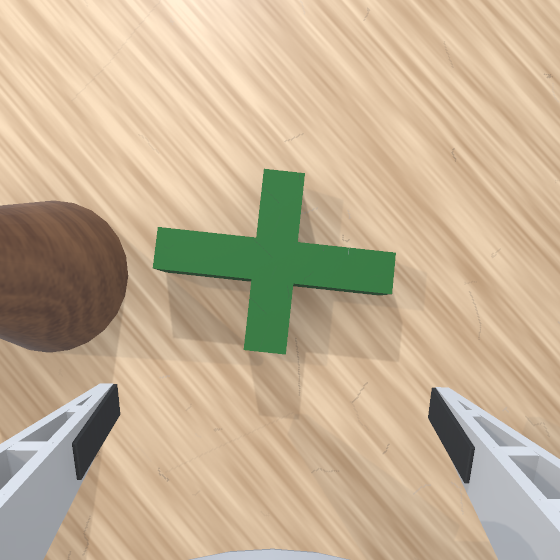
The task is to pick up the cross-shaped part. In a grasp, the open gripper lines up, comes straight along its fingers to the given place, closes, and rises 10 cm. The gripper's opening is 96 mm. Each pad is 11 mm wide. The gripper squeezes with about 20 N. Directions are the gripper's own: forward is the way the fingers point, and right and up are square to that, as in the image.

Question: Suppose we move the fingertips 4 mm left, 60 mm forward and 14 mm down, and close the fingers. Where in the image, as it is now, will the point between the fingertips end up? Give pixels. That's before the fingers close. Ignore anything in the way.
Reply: [266, 355]

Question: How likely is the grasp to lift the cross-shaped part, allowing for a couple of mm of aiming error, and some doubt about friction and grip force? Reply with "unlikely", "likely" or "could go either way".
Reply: could go either way

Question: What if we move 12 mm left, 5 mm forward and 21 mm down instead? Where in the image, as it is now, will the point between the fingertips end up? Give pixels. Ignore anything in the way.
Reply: [239, 446]

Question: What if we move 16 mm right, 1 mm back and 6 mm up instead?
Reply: [328, 385]

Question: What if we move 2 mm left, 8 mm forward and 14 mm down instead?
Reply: [268, 424]

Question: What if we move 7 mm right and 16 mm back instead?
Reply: [300, 432]
